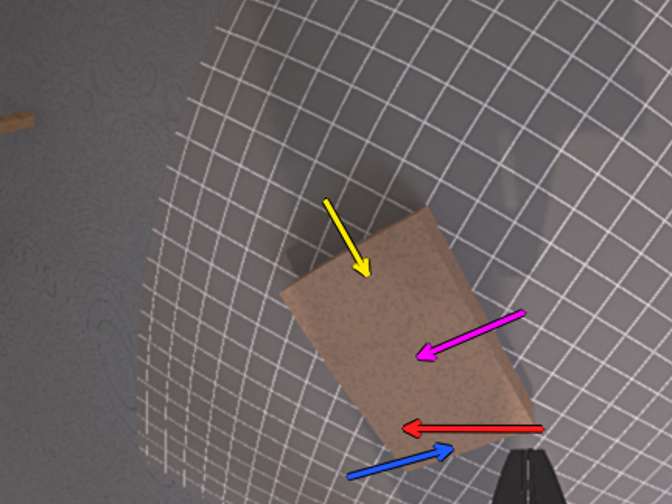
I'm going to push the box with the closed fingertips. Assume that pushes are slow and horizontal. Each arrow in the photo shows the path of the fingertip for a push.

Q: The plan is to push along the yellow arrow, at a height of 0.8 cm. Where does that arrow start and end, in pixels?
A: From (325, 201) to (366, 273)

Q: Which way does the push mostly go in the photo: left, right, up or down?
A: down

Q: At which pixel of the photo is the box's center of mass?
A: (412, 353)

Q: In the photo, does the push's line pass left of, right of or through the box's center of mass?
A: Through it

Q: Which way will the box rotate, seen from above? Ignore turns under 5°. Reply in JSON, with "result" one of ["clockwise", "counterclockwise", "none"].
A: {"result": "none"}
